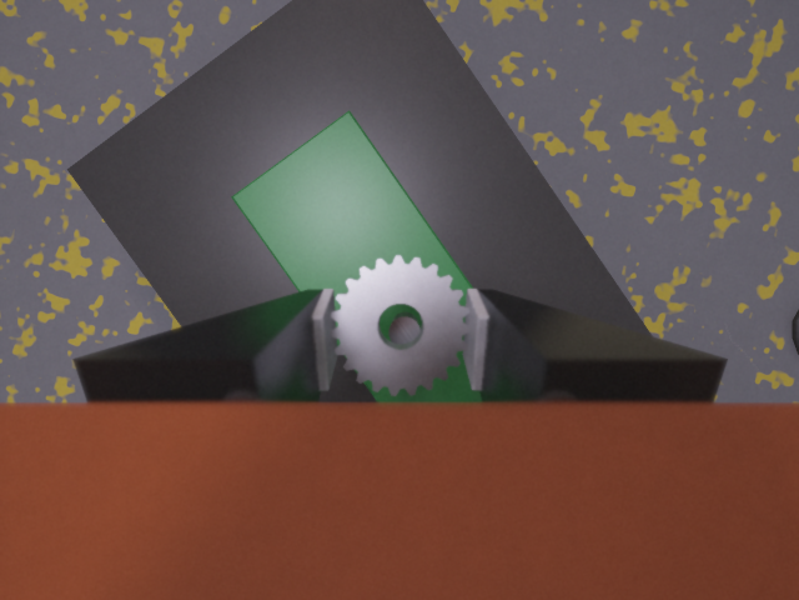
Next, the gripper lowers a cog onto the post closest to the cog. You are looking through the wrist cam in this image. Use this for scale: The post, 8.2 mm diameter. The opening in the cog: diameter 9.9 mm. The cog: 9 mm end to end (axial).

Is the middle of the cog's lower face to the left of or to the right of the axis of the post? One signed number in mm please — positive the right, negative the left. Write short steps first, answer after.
Leading end at (400, 323), post at (404, 332)
Gap along the axis ≈ 10.2 mm
Pushed straight on, it lands at (401, 319)
Its miss has a component of 3.5 px to the left
Scale that way ≈ 3.92 px/mm
Offset = 3.5 / 3.92 = 0.9 mm
Final answer: -0.9
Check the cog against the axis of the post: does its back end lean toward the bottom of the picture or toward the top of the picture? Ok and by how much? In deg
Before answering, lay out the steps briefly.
Leading end at (400, 323)
10 mm back along its center line: (400, 327)
If it were straight, that would be at (399, 326)
The difference has a component of 0.4 px toward the bottom of the picture
At about 4.76 px/mm, that's 0.4 / 4.76 = 0.1 mm
Its back end leans asin(0.1 / 10) = 1° that way, so its leading end points toward the top of the picture
Final answer: Down, 1 degree
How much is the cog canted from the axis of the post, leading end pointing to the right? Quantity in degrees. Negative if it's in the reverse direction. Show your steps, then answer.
Leading end at (400, 323)
10 mm back along its center line: (400, 327)
If it were straight, that would be at (399, 326)
The difference has a component of 0.7 px to the right
At about 4.77 px/mm, that's 0.7 / 4.77 = 0.1 mm
Its back end leans asin(0.1 / 10) = 1° that way, so its leading end points to the left
Final answer: -1
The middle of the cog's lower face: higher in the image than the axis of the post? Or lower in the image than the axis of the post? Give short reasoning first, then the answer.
Leading end at (400, 323), post at (404, 332)
Gap along the axis ≈ 10.2 mm
Pushed straight on, it lands at (401, 319)
Its miss has a component of 12.8 px toward the top of the picture
Scale that way ≈ 3.91 px/mm
Offset = 12.8 / 3.91 = 3.3 mm
Final answer: Higher
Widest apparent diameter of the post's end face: 32 px
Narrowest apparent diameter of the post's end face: 32 px
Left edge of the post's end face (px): (388, 332)
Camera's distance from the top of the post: 11.4 cm
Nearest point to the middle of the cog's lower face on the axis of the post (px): (404, 337)
